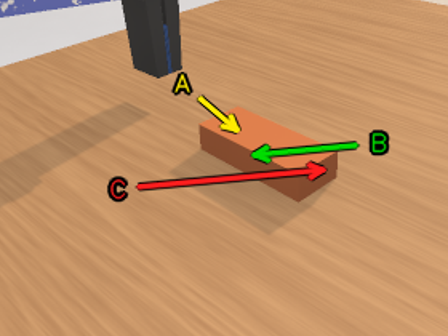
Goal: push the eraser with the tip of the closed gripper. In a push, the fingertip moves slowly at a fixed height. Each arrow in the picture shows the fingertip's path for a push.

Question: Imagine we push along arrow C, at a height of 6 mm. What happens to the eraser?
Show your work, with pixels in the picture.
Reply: The push goes from (139, 186) to (322, 169).
In the picture, it goes mostly right.
The center of mass is at (265, 149).
The push's line passes below the center of mass.
Pushing right, below the center of mass, turns it counterclockwise.
Answer: It slides, and turns counterclockwise by about 35° (seen from above).
